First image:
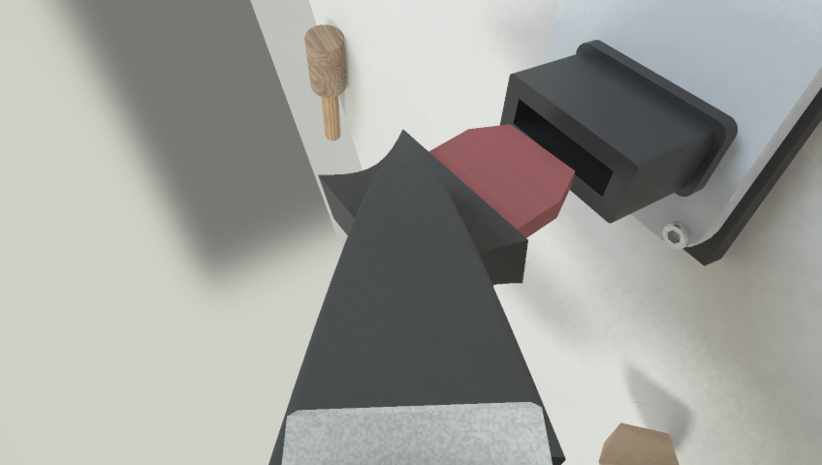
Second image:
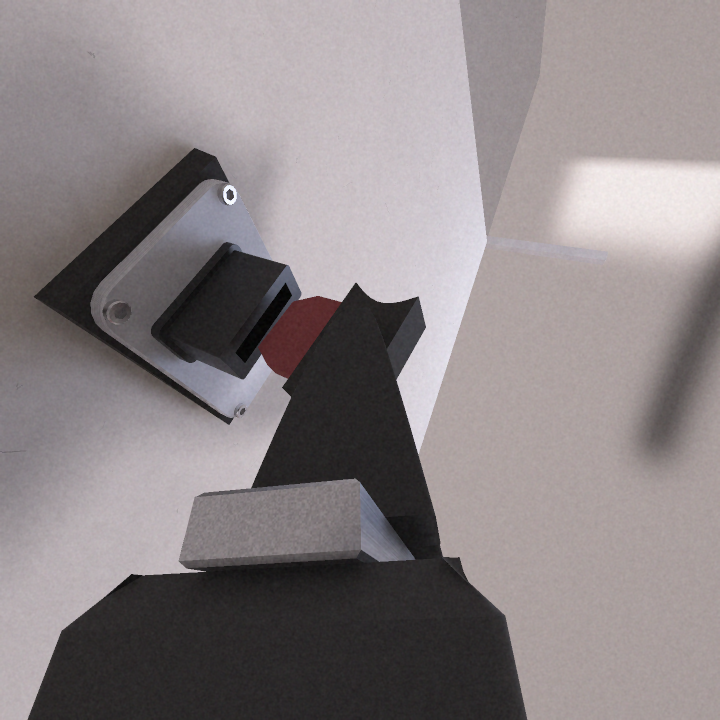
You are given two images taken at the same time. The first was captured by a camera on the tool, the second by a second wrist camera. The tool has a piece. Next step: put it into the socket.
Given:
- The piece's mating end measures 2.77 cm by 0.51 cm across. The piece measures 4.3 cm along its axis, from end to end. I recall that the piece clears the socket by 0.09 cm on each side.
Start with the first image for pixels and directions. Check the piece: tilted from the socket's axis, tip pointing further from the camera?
No
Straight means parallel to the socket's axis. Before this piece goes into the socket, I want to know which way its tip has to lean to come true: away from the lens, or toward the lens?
Away from the lens
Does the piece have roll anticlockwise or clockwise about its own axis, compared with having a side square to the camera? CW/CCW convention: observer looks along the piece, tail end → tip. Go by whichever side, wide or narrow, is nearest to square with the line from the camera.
Anticlockwise
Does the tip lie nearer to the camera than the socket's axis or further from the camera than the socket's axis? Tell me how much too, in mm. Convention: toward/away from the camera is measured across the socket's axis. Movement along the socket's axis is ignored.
0.1 mm nearer
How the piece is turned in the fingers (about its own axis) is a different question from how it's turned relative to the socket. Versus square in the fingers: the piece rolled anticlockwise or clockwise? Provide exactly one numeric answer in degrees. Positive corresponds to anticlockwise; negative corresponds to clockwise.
4
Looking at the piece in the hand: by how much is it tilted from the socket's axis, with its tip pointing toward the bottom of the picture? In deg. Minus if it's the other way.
-9
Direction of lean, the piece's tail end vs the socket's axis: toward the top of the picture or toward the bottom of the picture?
Down
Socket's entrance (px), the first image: (558, 145)
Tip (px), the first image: (540, 152)
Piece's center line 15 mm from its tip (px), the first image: (485, 186)
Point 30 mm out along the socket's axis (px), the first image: (443, 189)
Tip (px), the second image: (278, 326)
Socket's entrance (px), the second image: (265, 321)
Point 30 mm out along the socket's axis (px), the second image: (345, 350)
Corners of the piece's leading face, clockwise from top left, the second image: (292, 301), (297, 308), (263, 353), (257, 347)
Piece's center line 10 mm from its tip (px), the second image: (301, 334)
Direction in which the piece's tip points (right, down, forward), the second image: [-0.82, -0.29, 0.48]
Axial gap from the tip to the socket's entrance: 5.3 mm
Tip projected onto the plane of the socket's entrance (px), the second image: (265, 322)
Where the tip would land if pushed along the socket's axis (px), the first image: (558, 145)
